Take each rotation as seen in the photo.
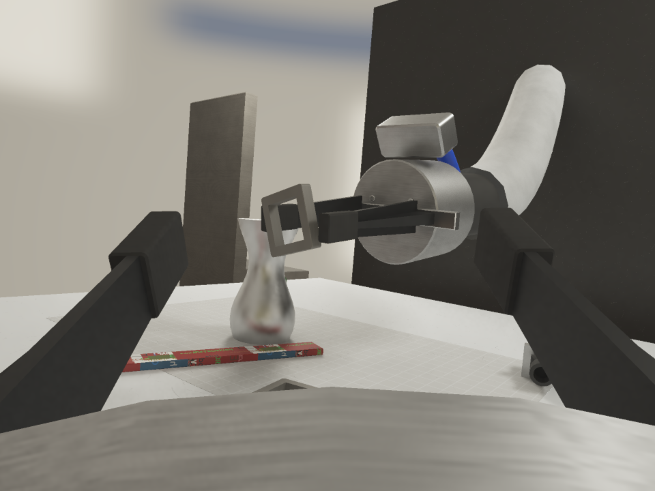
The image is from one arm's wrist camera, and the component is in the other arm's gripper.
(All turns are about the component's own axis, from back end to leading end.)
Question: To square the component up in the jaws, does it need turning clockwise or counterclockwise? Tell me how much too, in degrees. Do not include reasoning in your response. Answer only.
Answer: 17 degrees clockwise
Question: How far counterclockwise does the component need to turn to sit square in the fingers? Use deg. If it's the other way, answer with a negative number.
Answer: -17
